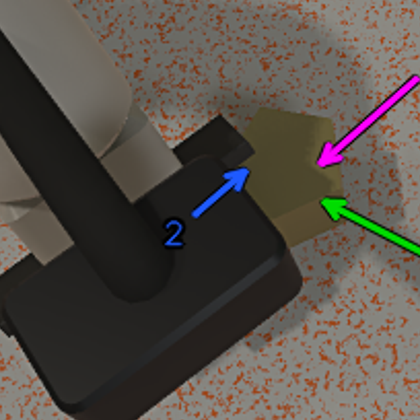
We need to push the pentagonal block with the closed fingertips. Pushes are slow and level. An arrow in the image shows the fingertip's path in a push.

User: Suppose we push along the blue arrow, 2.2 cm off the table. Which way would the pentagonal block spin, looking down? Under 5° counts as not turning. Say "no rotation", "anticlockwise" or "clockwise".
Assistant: clockwise
